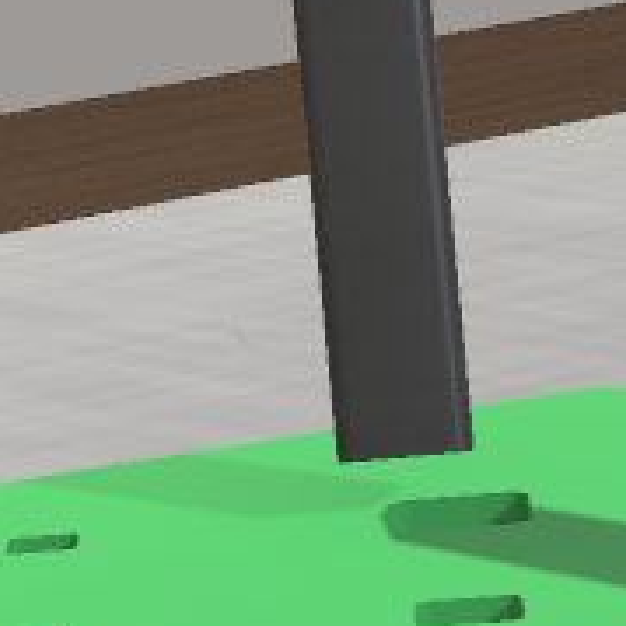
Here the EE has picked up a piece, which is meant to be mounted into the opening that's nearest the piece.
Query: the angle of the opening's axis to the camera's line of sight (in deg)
77°
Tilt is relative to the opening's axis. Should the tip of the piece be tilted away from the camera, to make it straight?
Yes
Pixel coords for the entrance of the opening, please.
(458, 511)
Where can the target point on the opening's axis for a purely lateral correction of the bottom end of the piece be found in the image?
(454, 454)
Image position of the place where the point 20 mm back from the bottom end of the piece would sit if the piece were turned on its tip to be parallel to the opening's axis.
(385, 186)
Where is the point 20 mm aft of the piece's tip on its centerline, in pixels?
(380, 183)
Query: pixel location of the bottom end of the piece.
(406, 454)
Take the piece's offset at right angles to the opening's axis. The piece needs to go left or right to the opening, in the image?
Right
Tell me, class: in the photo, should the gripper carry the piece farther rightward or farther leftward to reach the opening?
It should carry it farther rightward.
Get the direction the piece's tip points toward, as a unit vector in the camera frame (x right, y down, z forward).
[0.10, 0.99, 0.04]
